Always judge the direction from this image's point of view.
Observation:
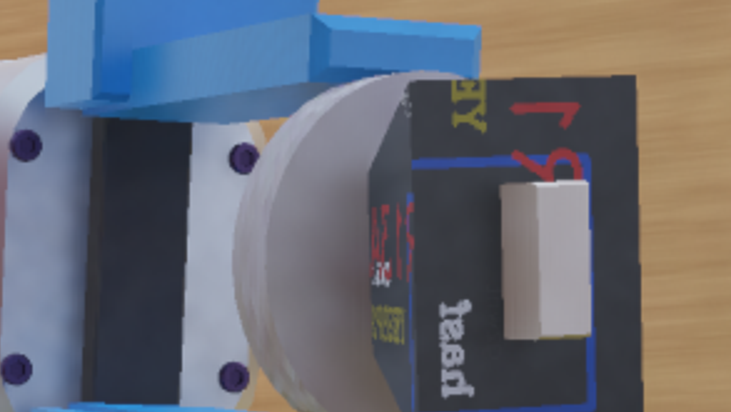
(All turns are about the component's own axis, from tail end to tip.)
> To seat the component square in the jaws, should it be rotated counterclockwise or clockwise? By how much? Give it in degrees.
clockwise, 5°
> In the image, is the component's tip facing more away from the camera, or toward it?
toward
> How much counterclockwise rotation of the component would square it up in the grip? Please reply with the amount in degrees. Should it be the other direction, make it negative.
-5
